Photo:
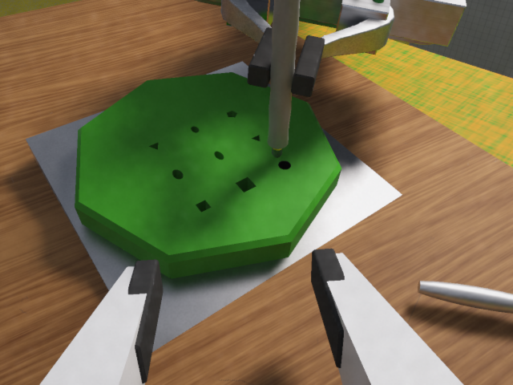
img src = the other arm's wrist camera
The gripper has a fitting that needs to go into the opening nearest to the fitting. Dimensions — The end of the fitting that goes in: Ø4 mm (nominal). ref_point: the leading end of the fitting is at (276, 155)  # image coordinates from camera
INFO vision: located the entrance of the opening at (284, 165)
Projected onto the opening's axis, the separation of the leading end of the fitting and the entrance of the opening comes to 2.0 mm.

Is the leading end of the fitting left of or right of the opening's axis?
left

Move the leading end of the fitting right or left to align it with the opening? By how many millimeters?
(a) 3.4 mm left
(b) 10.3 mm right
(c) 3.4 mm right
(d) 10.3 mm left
c

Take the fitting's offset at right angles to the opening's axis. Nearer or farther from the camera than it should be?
farther

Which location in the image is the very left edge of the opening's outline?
(278, 164)

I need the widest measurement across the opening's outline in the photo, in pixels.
12

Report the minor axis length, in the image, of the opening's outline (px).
9

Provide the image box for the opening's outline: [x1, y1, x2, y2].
[278, 160, 290, 169]

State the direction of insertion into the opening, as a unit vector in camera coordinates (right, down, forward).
[-0.05, 0.65, 0.76]

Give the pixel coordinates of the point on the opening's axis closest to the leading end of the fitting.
(285, 161)

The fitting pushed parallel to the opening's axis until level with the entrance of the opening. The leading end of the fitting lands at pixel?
(276, 159)
